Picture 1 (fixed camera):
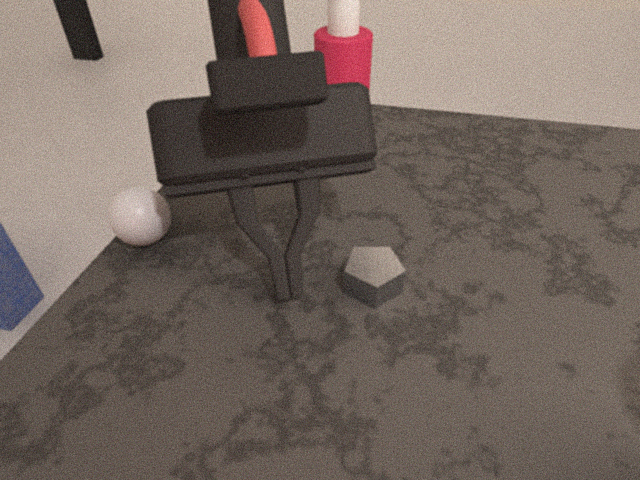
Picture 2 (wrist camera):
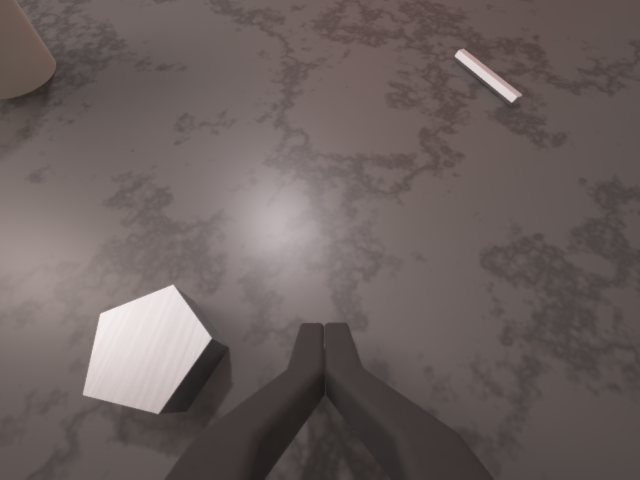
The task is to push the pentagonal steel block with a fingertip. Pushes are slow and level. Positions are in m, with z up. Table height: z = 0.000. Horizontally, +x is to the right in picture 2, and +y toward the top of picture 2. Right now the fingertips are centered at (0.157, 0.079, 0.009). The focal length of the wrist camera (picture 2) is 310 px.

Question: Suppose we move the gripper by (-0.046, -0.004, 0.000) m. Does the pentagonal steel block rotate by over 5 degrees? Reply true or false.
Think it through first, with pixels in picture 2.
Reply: The push goes from (324, 335) to (194, 348).
In picture 2, it goes mostly left.
The center of mass is at (161, 350).
The push's line passes through the center of mass.
Pushing left, through the center of mass, slides it with almost no turn.
Answer: false
